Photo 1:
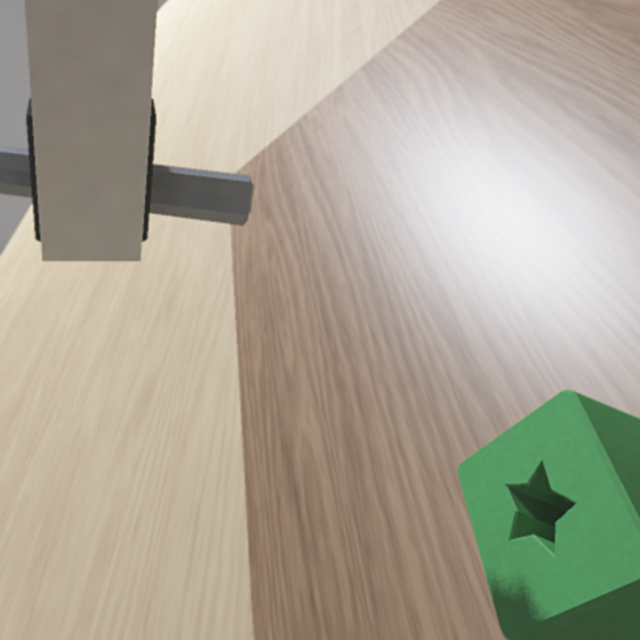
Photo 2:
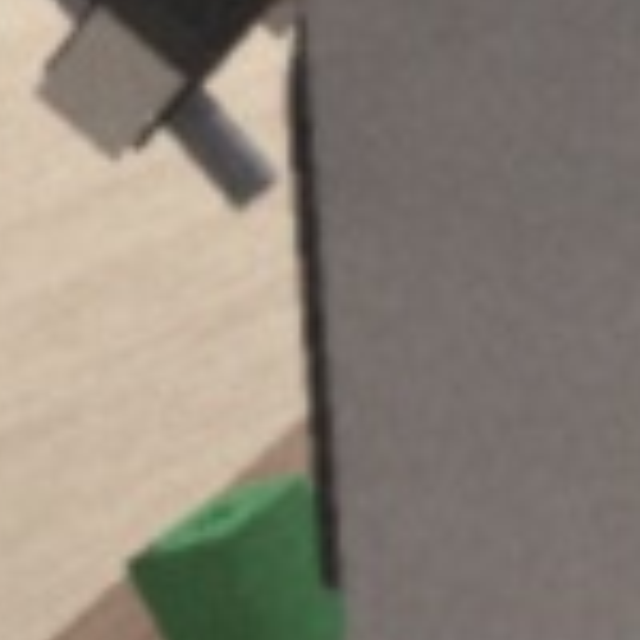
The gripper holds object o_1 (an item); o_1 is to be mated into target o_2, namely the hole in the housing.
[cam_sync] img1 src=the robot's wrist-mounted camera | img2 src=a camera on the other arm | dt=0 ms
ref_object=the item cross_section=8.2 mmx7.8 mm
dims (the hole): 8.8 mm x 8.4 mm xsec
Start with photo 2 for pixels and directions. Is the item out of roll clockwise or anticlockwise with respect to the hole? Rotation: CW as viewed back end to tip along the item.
Anticlockwise
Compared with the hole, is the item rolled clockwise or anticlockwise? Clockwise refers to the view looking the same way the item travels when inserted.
Anticlockwise
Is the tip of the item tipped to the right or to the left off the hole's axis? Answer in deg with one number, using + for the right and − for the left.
14
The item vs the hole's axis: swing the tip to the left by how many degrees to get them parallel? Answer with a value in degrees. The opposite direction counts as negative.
14
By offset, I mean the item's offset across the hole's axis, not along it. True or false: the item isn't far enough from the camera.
False
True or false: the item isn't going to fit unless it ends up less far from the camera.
True
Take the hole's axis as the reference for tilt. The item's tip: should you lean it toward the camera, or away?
away
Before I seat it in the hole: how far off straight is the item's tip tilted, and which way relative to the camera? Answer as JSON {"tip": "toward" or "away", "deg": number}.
{"tip": "toward", "deg": 11}
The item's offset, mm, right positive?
25.2 mm
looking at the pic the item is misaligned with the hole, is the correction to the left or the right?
to the left
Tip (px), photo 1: (250,200)
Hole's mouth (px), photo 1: (535,508)
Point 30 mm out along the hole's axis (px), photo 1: (269,396)
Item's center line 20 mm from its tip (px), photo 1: (124,184)
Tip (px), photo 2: (259,196)
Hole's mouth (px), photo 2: (212,517)
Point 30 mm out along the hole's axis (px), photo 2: (104,311)
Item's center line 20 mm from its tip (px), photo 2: (165,86)
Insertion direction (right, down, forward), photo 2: [0.43, 0.88, 0.19]
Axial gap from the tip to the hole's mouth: 32.4 mm
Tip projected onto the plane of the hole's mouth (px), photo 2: (363,401)
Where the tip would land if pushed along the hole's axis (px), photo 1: (443,280)
